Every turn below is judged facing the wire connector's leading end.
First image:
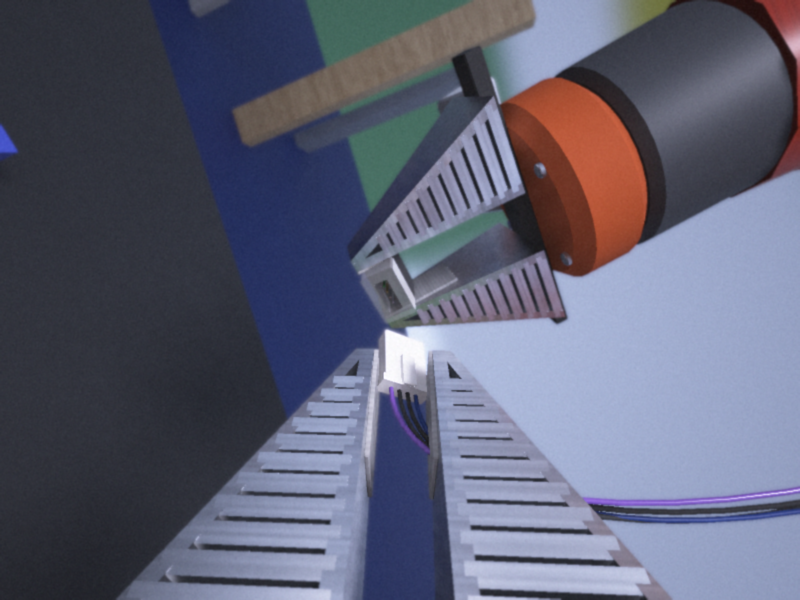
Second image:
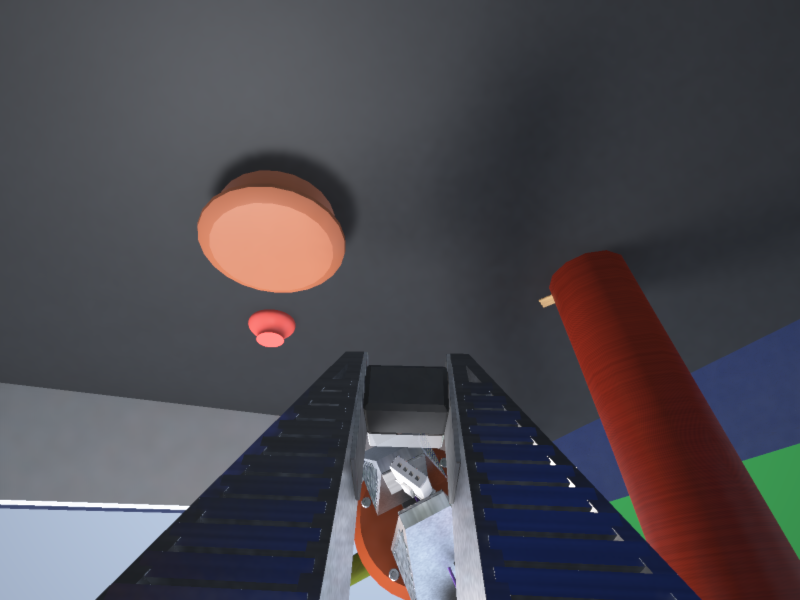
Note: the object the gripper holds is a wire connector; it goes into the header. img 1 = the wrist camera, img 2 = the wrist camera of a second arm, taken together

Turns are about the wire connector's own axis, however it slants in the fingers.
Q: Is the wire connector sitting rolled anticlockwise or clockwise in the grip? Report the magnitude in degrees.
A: anticlockwise, 28.4 degrees
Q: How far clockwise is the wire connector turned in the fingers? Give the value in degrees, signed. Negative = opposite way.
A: -28.4
